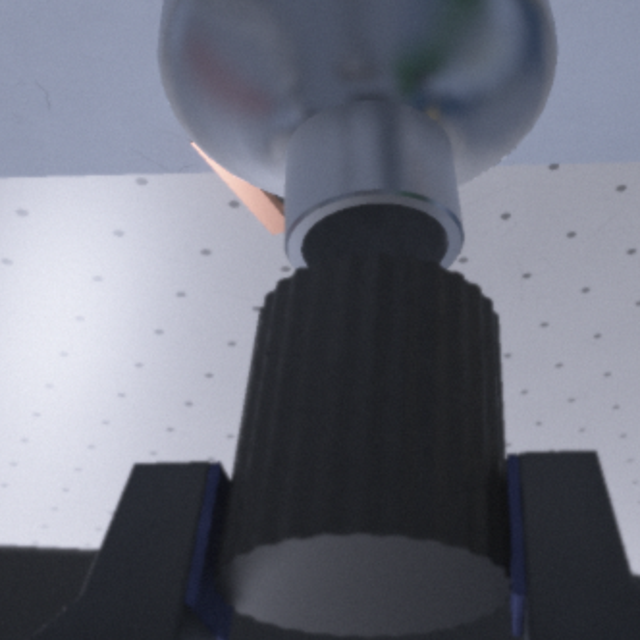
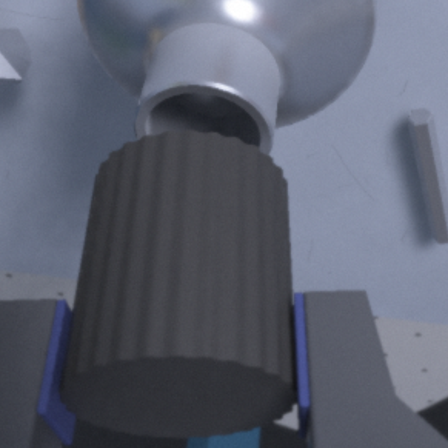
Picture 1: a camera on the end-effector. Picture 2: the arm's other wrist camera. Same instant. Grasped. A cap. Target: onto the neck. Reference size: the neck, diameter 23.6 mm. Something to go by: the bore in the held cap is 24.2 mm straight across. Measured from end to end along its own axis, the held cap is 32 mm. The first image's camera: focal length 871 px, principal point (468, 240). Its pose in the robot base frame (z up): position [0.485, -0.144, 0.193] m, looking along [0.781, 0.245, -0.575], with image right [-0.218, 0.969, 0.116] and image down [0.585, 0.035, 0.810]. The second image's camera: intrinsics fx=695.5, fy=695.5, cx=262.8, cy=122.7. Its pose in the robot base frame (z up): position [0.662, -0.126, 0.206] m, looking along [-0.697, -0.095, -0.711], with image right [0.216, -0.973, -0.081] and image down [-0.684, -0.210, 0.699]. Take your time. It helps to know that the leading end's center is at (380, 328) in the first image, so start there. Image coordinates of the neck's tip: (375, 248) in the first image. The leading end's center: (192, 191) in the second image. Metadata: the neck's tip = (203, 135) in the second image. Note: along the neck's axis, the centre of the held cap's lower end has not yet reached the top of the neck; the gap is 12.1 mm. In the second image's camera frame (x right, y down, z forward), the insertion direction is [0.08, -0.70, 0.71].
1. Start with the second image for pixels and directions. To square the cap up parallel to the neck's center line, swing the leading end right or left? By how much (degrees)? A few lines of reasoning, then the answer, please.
Leading end at (192, 191)
30 mm back along its center line: (180, 387)
If it were straight, that would be at (155, 377)
The difference has a component of 27.4 px right
At about 8.02 px/mm, that's 27.4 / 8.02 = 3.4 mm
Its back end leans asin(3.4 / 30) = 7° that way, so its leading end points left
Answer: Right, 7°
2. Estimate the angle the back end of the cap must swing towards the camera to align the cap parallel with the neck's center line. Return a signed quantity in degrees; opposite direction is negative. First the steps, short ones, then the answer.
If it were straight, the cap would be seen about 51° from end-on
It's seen about 55° from end-on
Its back end leans 55 - 51 = 4° farther from the camera, so its leading end points closer to the camera
Answer: 4
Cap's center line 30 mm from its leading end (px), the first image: (366, 573)
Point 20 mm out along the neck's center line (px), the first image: (385, 386)
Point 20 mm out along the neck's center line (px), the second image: (183, 233)
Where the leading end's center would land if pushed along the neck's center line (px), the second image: (203, 135)
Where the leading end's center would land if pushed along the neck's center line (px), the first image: (375, 248)
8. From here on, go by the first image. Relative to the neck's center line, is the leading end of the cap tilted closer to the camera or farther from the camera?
Farther
